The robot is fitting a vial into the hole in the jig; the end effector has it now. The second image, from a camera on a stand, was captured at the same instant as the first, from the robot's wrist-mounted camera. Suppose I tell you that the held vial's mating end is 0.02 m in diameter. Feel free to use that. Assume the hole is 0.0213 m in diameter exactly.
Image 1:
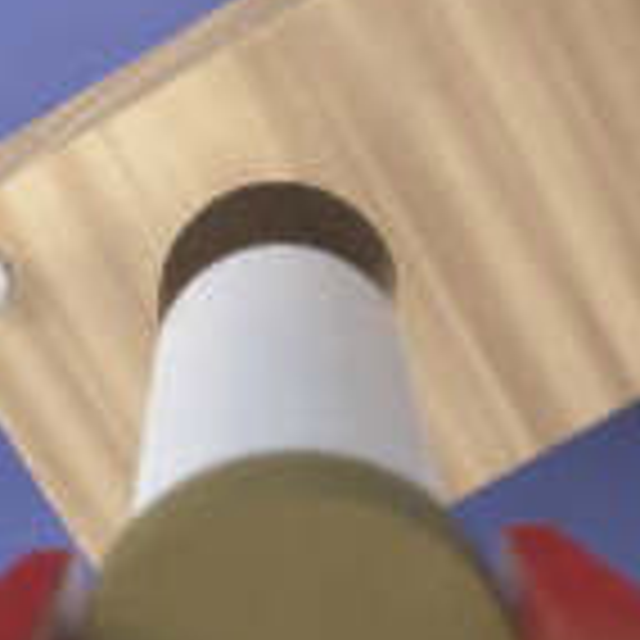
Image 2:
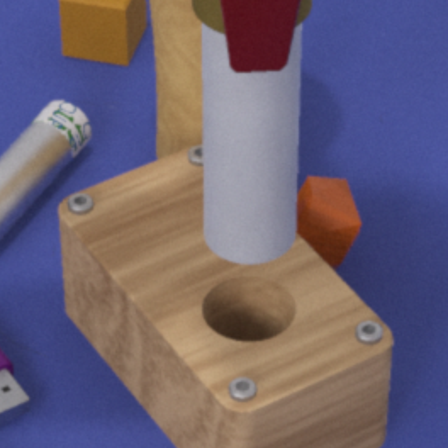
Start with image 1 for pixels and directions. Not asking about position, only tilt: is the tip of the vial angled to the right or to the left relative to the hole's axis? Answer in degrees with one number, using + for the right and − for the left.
0

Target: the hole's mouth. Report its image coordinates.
x=279, y=305

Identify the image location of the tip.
x=282, y=370

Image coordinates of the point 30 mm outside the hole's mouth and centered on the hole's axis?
x=284, y=397

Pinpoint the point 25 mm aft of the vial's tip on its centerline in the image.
x=286, y=462

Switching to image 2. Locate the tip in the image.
x=249, y=236

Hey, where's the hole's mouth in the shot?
x=248, y=308

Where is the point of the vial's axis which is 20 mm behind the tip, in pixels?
x=250, y=166

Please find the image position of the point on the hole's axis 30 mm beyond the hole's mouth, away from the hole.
x=249, y=208

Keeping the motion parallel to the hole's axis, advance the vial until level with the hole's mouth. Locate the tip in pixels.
x=249, y=308

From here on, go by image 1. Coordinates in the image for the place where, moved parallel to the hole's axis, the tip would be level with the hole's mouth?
x=279, y=305
